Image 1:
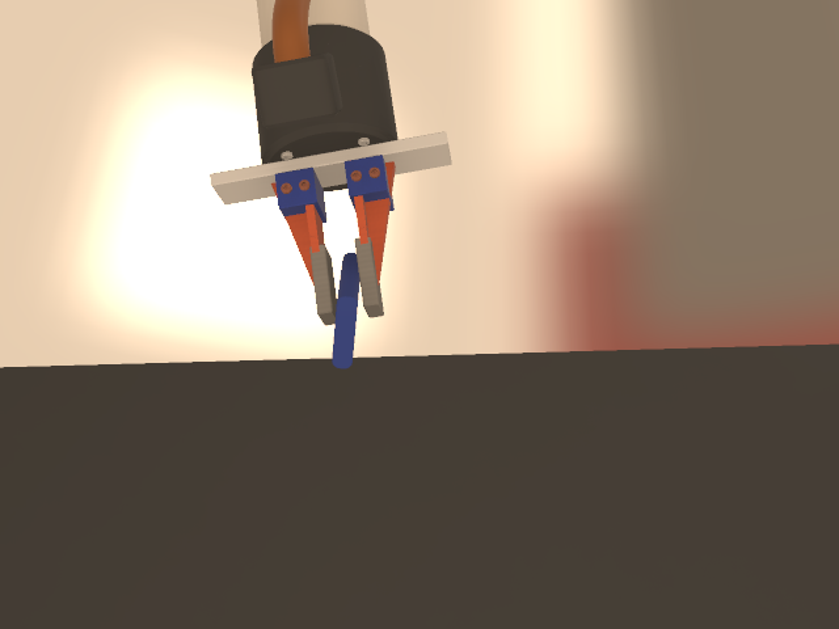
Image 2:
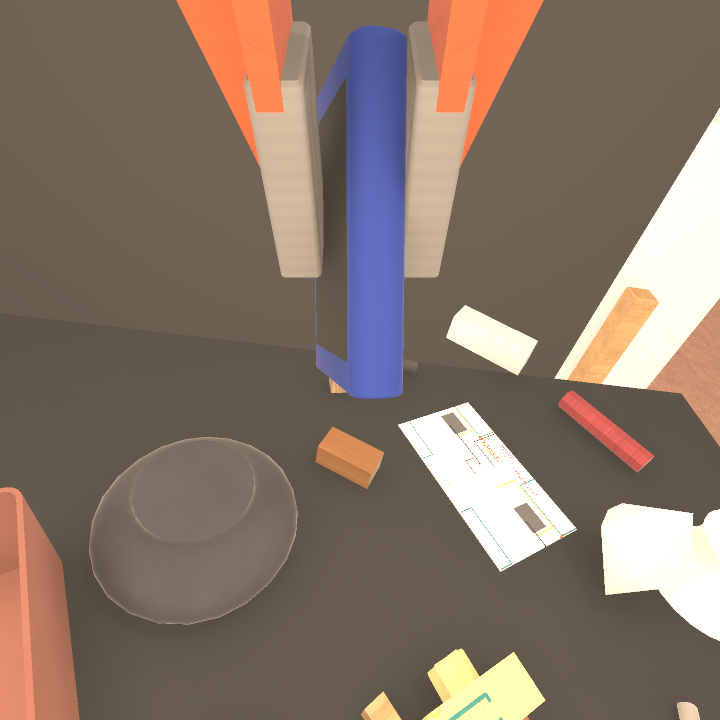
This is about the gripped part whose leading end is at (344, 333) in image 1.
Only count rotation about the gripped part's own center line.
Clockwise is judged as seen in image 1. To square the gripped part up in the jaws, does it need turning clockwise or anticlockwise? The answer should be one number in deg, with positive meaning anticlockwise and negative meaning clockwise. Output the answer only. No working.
16

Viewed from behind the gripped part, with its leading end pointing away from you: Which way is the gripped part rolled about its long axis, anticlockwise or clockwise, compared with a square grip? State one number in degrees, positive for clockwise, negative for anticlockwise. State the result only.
-16
